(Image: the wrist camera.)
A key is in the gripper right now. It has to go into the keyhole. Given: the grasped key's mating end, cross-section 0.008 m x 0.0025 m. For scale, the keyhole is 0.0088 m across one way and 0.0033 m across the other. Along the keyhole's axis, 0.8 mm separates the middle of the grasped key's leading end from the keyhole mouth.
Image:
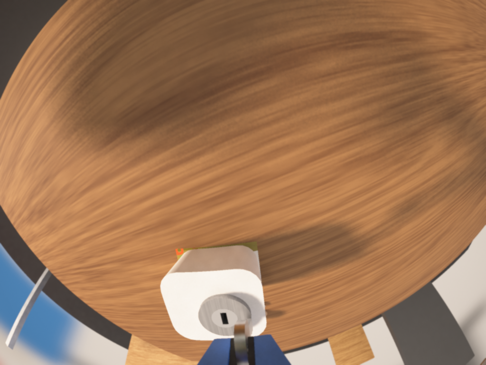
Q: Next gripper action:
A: Tilt the key's back end 6 degrees to the right and 30 degrees further from the camera, pivoting on its tip. Move the key 1.4 cm to the left and 0.3 cm nearer to the camera. Then guide it straight in.

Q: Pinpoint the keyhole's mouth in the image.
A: (224, 318)

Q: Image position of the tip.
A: (250, 324)

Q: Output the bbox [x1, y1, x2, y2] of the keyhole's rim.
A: [220, 312, 228, 324]

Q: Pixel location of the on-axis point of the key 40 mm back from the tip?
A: (243, 345)

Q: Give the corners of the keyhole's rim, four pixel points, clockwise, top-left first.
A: (220, 312), (226, 312), (228, 324), (222, 324)

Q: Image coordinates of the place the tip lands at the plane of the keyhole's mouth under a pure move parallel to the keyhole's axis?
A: (250, 323)
